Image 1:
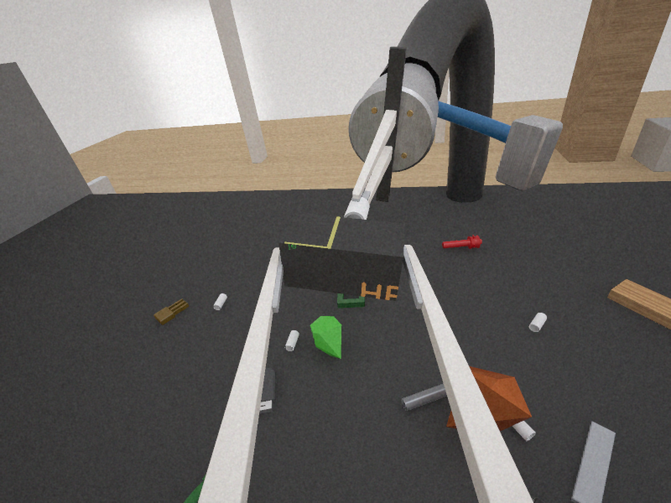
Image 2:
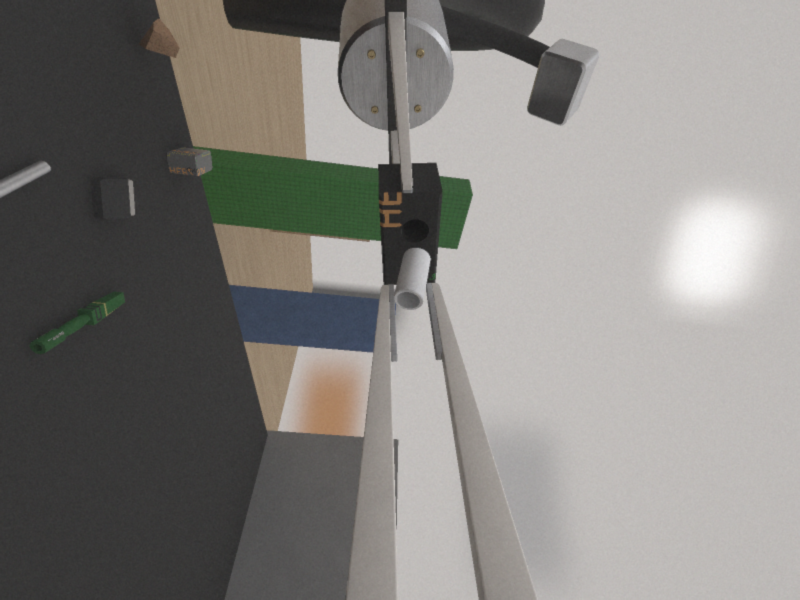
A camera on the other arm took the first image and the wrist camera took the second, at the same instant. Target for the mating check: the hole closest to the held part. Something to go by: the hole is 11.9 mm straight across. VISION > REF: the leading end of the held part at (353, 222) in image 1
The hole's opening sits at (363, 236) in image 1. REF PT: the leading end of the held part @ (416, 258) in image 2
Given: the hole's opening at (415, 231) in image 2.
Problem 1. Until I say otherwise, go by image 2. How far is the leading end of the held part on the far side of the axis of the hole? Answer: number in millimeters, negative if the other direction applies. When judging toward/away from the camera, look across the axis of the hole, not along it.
6.1

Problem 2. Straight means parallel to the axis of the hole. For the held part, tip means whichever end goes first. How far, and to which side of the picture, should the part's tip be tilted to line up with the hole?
12° to the left

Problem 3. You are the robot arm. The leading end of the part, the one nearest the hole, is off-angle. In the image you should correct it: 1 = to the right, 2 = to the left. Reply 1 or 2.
2

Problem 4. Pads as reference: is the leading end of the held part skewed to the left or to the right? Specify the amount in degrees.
right, 12 degrees
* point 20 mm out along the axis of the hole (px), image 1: (368, 213)
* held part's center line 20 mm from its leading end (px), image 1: (358, 208)
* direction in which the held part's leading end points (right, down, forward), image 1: [-0.18, 0.46, -0.87]
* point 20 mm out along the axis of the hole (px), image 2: (418, 262)
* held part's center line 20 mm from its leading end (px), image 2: (409, 292)
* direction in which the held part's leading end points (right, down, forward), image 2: [0.16, -0.72, 0.68]
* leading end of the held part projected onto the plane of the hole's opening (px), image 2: (415, 242)
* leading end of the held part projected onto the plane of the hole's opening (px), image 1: (350, 234)

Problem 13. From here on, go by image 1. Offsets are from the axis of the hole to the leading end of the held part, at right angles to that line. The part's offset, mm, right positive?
-6.0 mm

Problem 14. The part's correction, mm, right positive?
6.0 mm

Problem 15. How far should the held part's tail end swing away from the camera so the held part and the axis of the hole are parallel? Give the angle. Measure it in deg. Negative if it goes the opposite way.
-12

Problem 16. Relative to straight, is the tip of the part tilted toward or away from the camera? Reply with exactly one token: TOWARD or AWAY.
TOWARD
